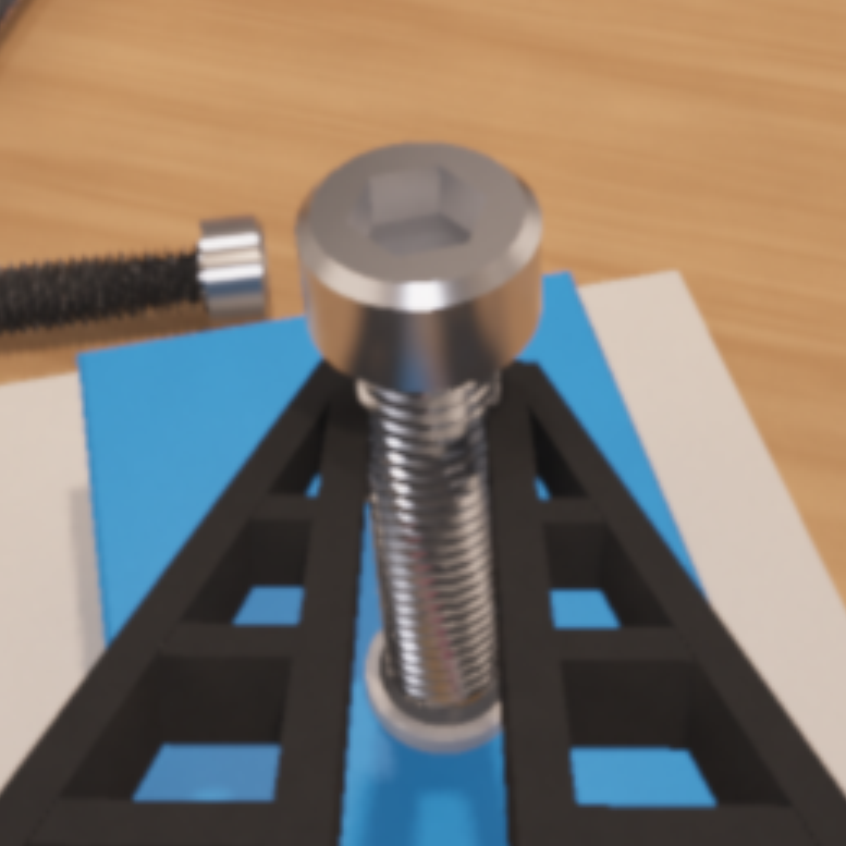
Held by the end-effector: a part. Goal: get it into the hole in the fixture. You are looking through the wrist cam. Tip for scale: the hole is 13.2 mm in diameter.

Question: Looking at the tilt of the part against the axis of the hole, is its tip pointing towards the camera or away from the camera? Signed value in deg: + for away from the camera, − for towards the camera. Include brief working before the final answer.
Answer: If it were straight, the part would be seen about 30° from end-on
It's seen about 33° from end-on
Its back end leans 33 - 30 = 3° away from the camera, so its tip points towards the camera
=> -3

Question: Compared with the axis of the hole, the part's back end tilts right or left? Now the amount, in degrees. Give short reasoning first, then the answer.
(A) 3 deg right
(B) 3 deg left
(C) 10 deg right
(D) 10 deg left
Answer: Tip at x=444, y=659
50 mm back along its center line: x=423, y=302
If it were straight, that would be at x=453, y=319
The difference has a component of 30.5 px left
At about 12.82 px/mm, that's 30.5 / 12.82 = 2.4 mm
Its back end leans asin(2.4 / 50) = 3° that way, so its tip points right
=> B

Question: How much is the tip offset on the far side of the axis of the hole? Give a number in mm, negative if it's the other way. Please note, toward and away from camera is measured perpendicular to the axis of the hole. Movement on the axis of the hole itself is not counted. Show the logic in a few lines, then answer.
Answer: Tip at x=444, y=659, hole at x=444, y=665
Gap along the axis ≈ 0.5 mm
Pushed straight in, it lands at x=444, y=662
Its miss has a component of 3.5 px away from the camera
Scale that way ≈ 9.01 px/mm
Offset = 3.5 / 9.01 = 0.4 mm
=> 0.4

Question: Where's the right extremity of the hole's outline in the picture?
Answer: x=510, y=667

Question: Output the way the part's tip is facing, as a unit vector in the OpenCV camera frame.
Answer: [0.04, 0.75, 0.66]

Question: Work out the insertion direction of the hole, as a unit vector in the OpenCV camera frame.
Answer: [-0.01, 0.73, 0.69]

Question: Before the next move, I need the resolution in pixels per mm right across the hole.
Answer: 10.0

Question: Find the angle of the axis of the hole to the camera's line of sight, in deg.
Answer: 30 deg

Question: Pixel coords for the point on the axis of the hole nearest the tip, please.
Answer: x=444, y=663
